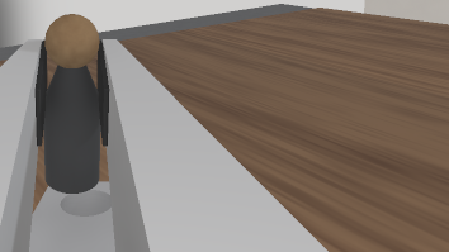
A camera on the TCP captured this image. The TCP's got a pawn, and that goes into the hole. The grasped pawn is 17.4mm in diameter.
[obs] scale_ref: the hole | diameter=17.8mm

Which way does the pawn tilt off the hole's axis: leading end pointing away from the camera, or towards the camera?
away
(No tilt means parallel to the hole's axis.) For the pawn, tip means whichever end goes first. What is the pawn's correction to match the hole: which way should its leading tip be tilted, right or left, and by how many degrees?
Right, 4 degrees
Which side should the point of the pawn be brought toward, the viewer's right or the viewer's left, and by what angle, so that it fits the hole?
The viewer's right, 4°
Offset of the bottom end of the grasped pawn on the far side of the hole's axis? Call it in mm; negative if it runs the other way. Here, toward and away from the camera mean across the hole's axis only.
-4.4
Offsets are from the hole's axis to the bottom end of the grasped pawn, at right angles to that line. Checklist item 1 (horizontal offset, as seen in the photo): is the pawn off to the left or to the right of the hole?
Left
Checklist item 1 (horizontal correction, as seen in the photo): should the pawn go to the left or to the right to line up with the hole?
Right
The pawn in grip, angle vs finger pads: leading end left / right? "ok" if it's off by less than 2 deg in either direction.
ok
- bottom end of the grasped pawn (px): (72, 178)
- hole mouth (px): (87, 202)
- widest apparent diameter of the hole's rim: 53 px
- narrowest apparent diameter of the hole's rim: 26 px
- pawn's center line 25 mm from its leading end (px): (72, 109)
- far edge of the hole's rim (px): (85, 189)
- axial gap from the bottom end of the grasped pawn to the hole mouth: 11.4 mm
